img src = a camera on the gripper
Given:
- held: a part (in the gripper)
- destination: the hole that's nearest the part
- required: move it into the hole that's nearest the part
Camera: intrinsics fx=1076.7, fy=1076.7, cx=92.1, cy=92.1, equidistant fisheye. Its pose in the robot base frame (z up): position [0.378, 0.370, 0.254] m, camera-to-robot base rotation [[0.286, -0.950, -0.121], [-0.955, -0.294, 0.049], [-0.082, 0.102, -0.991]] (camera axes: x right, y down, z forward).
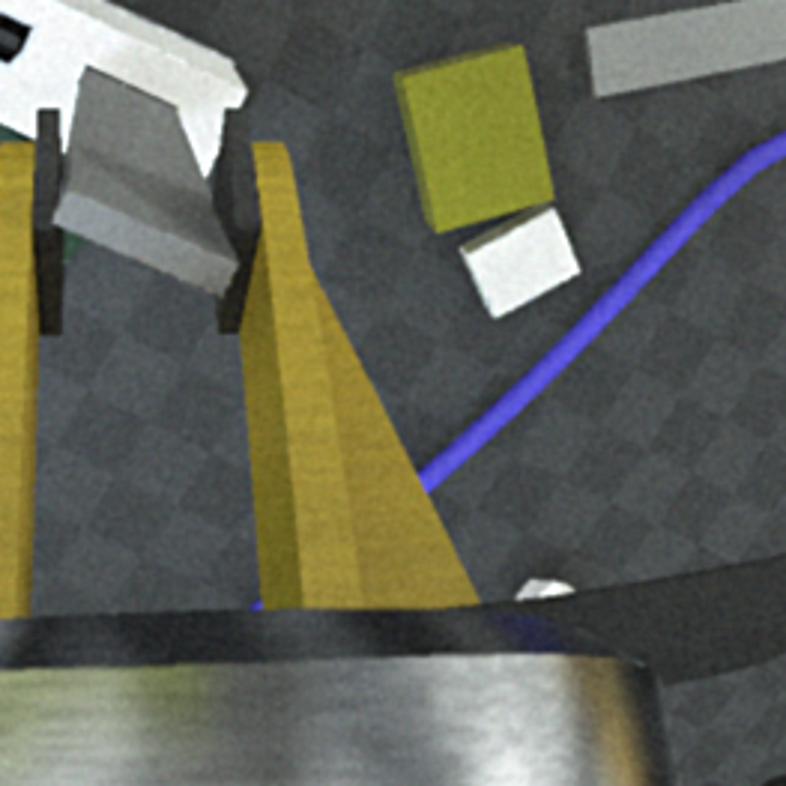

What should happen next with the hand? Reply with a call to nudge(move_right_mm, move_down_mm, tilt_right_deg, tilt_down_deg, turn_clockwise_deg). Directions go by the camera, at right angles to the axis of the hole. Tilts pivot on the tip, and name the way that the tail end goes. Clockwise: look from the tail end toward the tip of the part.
nudge(-0.1, -0.1, -4, -2, 0)
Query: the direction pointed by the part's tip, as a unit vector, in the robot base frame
[0.02, 0.08, -1.00]
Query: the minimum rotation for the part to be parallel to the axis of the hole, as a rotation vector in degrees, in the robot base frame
[-5, 1, 0]
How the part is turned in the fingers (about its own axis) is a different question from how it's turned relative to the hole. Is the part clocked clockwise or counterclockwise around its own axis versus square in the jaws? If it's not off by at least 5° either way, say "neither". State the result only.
Clockwise
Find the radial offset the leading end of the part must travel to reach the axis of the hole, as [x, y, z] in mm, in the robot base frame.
[0.0, 0.1, 0.0]
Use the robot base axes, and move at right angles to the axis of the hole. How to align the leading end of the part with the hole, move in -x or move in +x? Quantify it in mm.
0.0 mm
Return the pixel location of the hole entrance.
(127, 96)
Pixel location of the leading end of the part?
(127, 97)
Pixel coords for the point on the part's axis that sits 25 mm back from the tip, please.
(130, 123)
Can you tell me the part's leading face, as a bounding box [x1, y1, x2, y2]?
[77, 67, 176, 127]
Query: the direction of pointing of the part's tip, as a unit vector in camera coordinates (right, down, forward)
[0.01, -0.14, 0.99]
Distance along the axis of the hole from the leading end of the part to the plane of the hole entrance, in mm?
Hard to tell when looking along the axis: about 0 to 8 mm. A look from the side would help.
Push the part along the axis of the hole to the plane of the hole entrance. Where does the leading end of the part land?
(127, 96)
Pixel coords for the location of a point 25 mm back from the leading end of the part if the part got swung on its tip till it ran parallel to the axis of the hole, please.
(118, 115)
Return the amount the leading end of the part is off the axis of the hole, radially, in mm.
0.1
